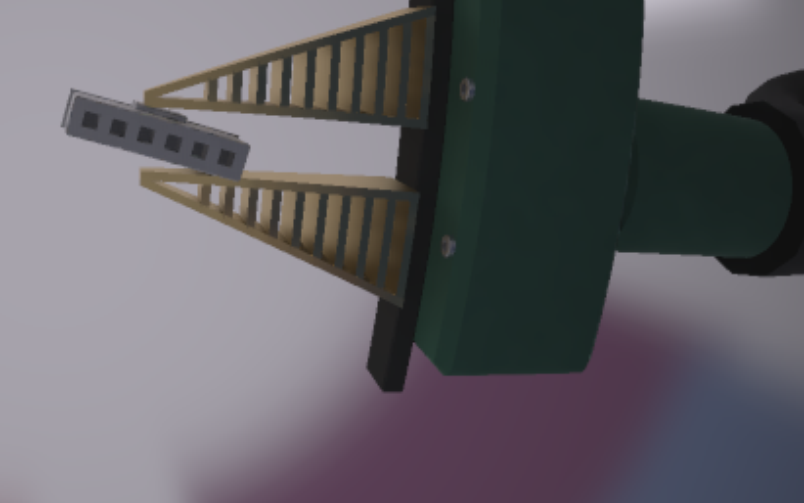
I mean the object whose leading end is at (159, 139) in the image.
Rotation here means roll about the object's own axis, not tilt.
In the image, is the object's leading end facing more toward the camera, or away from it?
Toward
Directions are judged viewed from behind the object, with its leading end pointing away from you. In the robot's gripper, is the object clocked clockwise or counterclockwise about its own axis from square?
Counterclockwise
